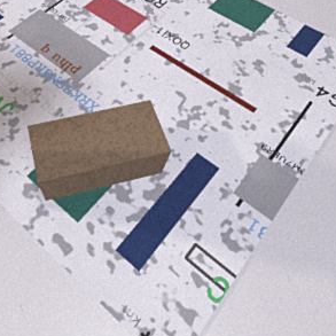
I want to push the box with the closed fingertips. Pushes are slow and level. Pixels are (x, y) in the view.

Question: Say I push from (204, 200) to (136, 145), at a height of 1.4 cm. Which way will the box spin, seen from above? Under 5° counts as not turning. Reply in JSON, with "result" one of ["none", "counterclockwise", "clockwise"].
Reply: {"result": "counterclockwise"}
